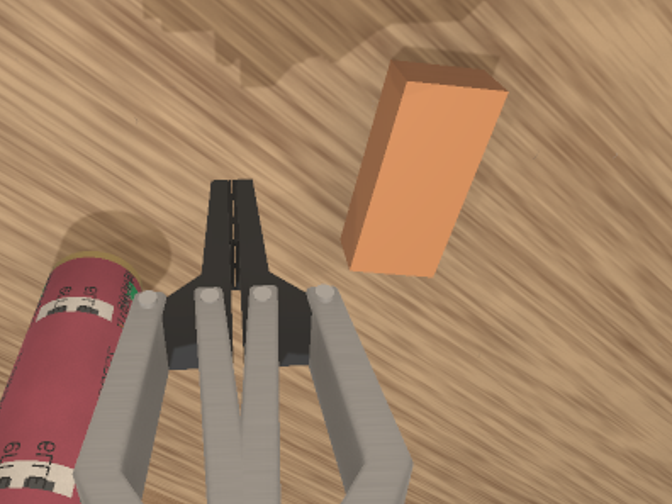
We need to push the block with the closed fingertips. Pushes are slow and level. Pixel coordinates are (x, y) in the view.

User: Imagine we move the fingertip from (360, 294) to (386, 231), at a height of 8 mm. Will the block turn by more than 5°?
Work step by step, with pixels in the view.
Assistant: In the view, it goes mostly up.
The center of mass is at (413, 175). Projected to the push's height, it's at (410, 171).
The push's line passes through the center of mass.
Pushing up, through the center of mass, slides it with almost no turn.
Answer: No.
